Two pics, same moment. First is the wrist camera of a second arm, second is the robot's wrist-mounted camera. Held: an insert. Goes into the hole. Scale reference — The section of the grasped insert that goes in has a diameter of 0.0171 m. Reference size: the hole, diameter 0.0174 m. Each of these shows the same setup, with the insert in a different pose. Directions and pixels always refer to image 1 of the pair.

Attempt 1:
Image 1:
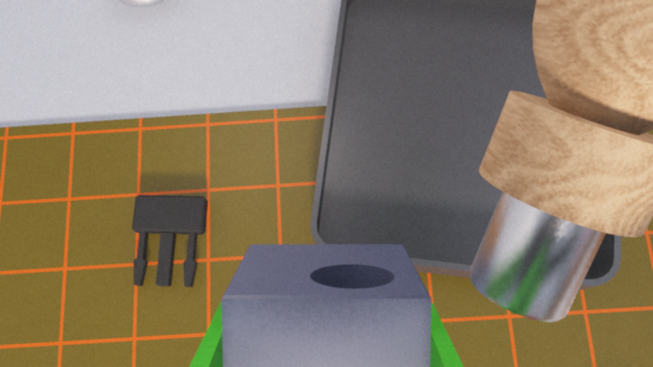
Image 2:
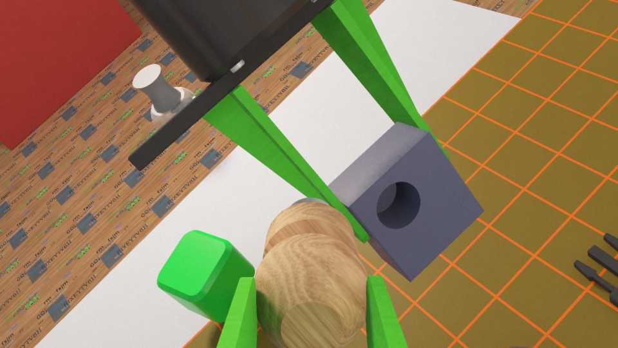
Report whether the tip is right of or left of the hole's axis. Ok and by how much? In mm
Right, 30.2 mm
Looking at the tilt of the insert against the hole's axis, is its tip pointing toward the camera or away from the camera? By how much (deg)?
Away, 7 degrees
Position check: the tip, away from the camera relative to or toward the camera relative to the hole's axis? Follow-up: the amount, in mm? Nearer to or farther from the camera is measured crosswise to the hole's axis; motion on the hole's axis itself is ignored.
Toward, 15.8 mm
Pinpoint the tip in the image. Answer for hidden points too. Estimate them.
[515, 294]
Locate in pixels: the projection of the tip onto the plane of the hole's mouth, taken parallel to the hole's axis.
[515, 310]
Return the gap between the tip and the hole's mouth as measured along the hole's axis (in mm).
2.8 mm

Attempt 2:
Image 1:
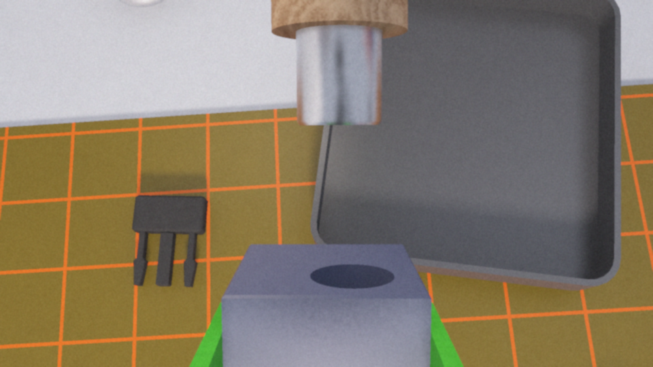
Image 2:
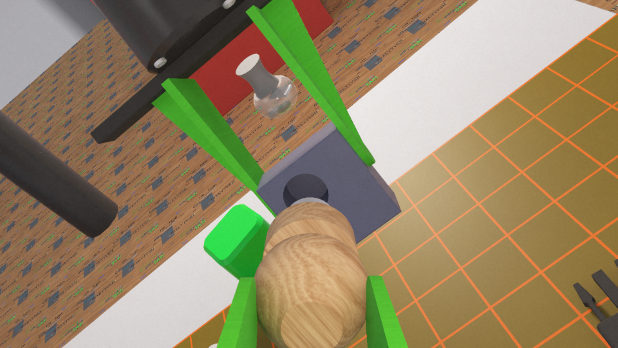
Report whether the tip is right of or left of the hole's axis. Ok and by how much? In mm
Left, 2.7 mm
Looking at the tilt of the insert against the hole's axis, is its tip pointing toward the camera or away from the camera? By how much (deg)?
Toward, 2 degrees
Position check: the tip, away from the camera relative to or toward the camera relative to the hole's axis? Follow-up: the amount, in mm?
Away, 0.6 mm
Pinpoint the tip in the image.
[339, 125]
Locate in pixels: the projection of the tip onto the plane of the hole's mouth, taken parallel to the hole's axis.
[339, 274]
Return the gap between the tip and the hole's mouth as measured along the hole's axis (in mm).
30.9 mm

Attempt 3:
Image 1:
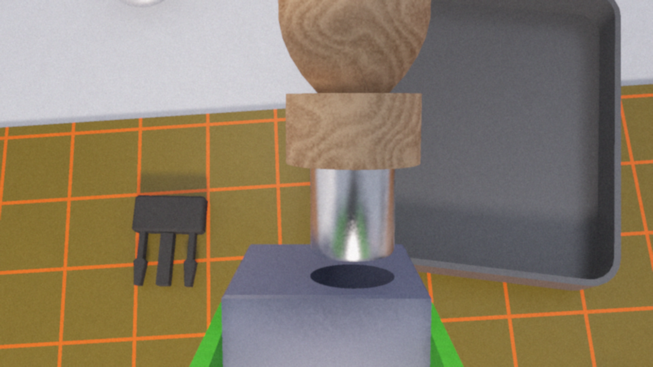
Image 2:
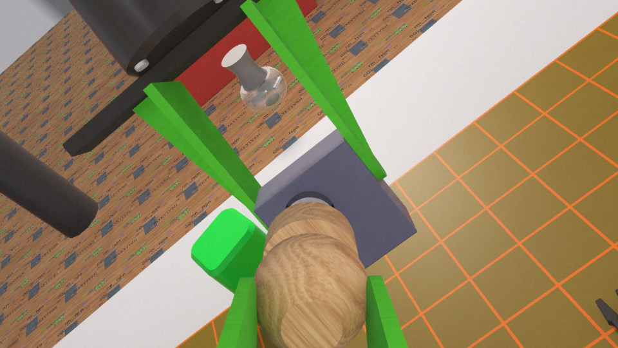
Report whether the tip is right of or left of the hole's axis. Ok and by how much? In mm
0.0 mm
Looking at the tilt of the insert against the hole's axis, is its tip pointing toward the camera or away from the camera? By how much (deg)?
0 degrees
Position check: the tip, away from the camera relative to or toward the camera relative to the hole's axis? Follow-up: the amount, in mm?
0.0 mm
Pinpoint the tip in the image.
[352, 251]
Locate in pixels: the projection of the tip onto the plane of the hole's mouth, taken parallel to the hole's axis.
[352, 275]
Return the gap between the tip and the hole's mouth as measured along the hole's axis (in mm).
5.2 mm

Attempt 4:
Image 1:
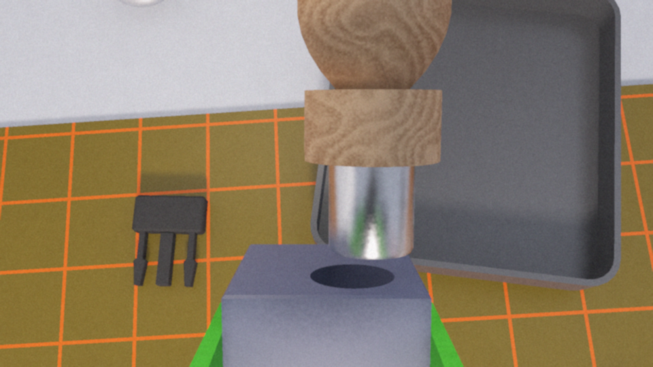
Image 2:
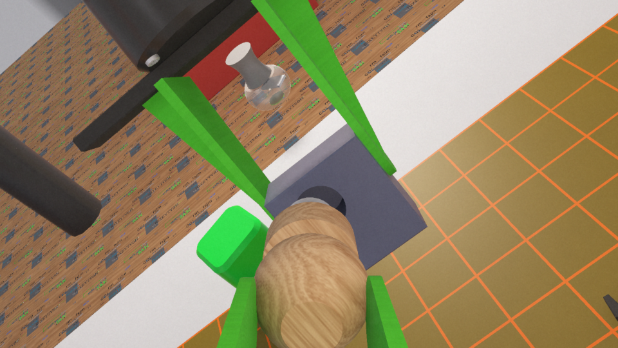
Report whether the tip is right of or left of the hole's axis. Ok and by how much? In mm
Right, 3.8 mm
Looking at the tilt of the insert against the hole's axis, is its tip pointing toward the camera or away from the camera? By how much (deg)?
0 degrees
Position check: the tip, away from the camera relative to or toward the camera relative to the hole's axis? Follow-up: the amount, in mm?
Toward, 0.8 mm
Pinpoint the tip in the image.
[371, 249]
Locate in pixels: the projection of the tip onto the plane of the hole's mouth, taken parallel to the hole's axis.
[370, 277]
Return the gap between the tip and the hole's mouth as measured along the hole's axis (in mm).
5.8 mm
